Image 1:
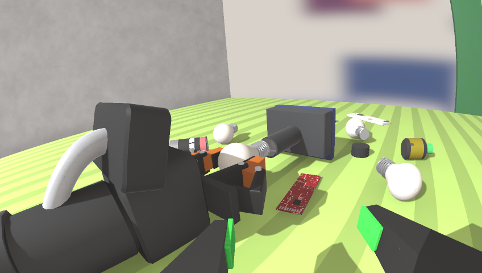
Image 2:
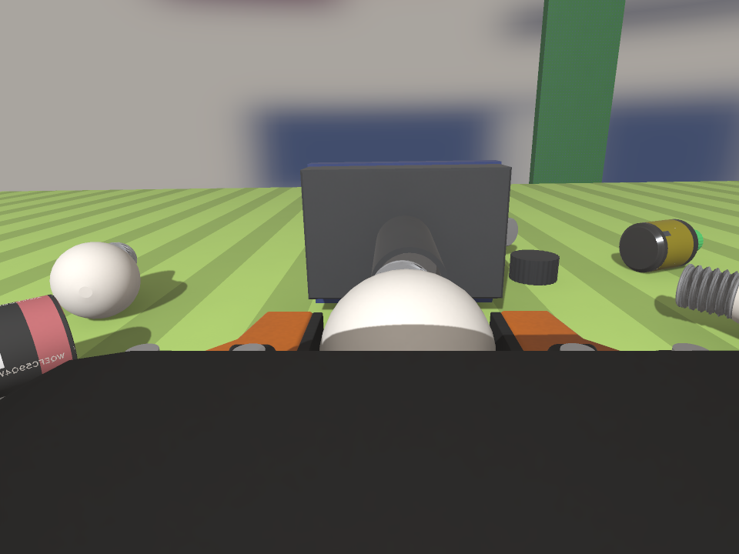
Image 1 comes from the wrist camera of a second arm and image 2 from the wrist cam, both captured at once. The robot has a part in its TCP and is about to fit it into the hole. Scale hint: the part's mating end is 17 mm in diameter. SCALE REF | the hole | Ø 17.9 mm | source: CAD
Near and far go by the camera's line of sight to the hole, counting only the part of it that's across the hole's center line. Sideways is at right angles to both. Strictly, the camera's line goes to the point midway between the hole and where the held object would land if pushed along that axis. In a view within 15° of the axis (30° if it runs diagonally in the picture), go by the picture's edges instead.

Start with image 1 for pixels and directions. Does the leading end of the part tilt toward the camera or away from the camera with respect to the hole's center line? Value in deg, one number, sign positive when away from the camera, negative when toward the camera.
0
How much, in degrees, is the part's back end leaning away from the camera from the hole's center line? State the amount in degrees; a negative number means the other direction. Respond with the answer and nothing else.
0
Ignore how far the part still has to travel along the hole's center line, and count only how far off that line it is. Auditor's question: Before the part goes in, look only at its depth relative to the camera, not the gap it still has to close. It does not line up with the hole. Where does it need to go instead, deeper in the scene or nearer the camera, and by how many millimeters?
Nearer the camera, 1.5 mm
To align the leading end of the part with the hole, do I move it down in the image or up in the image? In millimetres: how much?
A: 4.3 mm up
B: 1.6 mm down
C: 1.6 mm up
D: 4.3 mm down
B
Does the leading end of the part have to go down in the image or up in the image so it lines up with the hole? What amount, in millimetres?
Down, 1.6 mm
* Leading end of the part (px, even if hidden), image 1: [263, 148]
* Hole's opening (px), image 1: [268, 147]
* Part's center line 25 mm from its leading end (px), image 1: [245, 157]
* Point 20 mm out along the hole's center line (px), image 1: [255, 154]
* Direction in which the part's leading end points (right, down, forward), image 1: [0.67, -0.25, 0.70]
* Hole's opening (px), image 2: [409, 284]
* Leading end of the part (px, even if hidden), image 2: [402, 290]
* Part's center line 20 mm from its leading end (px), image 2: [404, 320]
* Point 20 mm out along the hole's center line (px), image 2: [412, 312]
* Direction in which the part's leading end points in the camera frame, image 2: [0.03, -0.30, 0.95]
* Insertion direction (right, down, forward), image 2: [0.03, -0.30, 0.95]
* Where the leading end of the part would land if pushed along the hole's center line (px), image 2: [401, 282]
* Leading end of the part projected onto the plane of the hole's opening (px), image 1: [266, 146]
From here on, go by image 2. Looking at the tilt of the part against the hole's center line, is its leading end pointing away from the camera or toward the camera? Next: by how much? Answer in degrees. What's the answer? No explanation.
0°
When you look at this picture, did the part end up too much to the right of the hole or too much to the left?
left
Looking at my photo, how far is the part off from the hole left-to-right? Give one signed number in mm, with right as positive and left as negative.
-2.0 mm
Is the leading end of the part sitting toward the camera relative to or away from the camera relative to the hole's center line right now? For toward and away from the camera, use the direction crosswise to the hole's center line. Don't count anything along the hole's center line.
Toward
